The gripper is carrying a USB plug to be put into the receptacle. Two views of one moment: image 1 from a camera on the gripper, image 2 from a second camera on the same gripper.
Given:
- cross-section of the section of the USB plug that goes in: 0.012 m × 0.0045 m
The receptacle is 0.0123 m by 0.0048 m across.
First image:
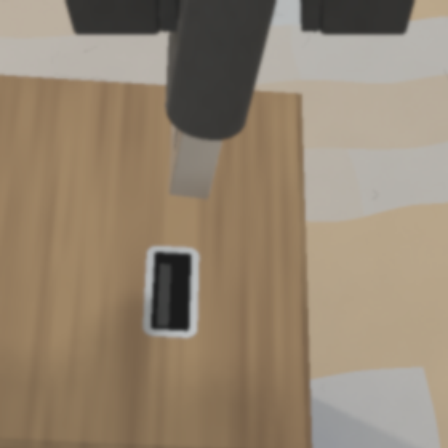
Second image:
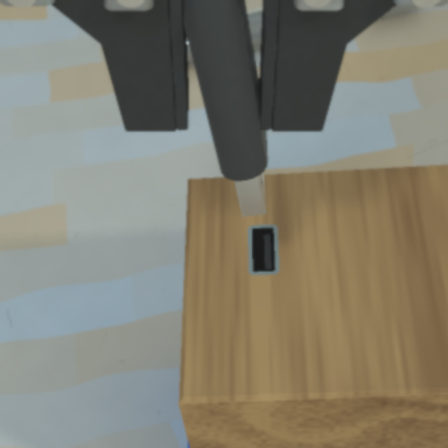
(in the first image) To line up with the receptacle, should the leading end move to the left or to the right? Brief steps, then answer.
Leading end at (189, 158), receptacle at (171, 290)
Gap along the axis ≈ 20.4 mm
Pushed straight in, it lands at (181, 271)
Its miss has a component of 8.4 px to the right
Scale that way ≈ 8.03 px/mm
Offset = 8.4 / 8.03 = 1.0 mm
Final answer: Left
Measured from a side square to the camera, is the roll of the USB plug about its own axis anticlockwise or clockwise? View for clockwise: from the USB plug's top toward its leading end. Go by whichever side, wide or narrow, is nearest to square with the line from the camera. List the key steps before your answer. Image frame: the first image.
Across its leading end, its midline runs from (169, 156) to (209, 161)
Square to the camera, that would run from (170, 154) to (208, 162)
So it's rolled about 8° anticlockwise
Final answer: Anticlockwise
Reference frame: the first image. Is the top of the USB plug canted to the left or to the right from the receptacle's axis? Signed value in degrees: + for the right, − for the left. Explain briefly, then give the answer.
Leading end at (189, 158)
20 mm back along its center line: (218, 23)
If it were straight, that would be at (199, 21)
The difference has a component of 19.0 px to the right
At about 9.89 px/mm, that's 19.0 / 9.89 = 1.9 mm
Its top leans asin(1.9 / 20) = 5° that way, so its leading end points to the left
Final answer: +5
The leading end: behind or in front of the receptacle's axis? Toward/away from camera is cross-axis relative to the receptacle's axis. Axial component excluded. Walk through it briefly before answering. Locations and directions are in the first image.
The first image: leading end at (189, 158), receptacle at (171, 290)
The second image: leading end at (253, 193), receptacle at (263, 249)
Let g be the gap along the axis, d the offset away from the first image's camera, and s the offset to the right in the first image
s ≈ 1.0 mm
In the first image it looks 15.0 mm out along the axis: 0.61 g + 0.79 d = 15.0
In the second image it looks 10.9 mm out along the axis: 0.65 g - 0.76 d + 0.04 s = 10.9
Solving: g = 20.4 mm, d = 3.2 mm
Final answer: Behind
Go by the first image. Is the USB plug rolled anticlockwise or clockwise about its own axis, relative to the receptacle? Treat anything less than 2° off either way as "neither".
neither
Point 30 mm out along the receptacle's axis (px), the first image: (182, 117)
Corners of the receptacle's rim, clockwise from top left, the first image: (153, 251), (192, 253), (189, 332), (149, 330)
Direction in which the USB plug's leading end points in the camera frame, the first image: [-0.18, 0.55, 0.81]
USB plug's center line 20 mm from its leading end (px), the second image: (236, 112)
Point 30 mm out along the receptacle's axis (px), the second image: (256, 144)
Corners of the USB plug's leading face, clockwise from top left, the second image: (241, 172), (264, 169), (266, 214), (242, 217)
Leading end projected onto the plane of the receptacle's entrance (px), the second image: (258, 260)
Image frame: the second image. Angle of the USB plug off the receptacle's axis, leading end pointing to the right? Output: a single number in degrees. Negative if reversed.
+6
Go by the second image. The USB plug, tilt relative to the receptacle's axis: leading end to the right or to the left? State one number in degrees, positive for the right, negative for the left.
+6
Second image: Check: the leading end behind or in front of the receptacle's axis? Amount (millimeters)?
3.1 mm in front
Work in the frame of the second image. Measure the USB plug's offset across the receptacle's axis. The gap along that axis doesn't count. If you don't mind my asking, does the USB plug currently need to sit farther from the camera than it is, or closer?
farther
